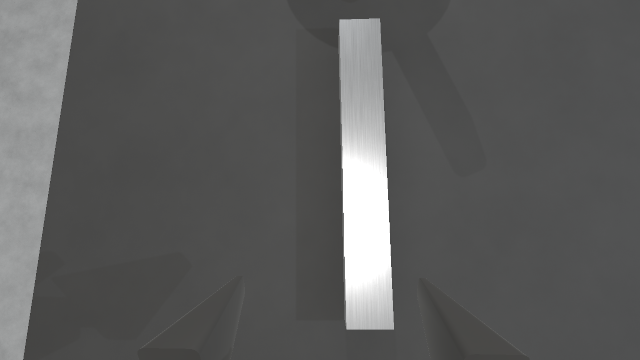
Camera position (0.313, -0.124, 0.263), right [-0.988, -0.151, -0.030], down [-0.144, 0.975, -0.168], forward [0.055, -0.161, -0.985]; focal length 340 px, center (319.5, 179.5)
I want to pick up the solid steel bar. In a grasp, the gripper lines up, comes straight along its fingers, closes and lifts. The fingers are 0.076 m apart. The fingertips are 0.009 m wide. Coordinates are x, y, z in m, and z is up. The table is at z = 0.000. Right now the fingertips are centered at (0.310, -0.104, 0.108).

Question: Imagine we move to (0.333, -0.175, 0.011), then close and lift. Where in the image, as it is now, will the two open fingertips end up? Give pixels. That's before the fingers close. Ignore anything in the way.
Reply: (263, 166) and (363, 166)

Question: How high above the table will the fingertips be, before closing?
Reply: 0.011 m

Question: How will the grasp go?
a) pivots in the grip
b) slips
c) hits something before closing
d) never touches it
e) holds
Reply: c
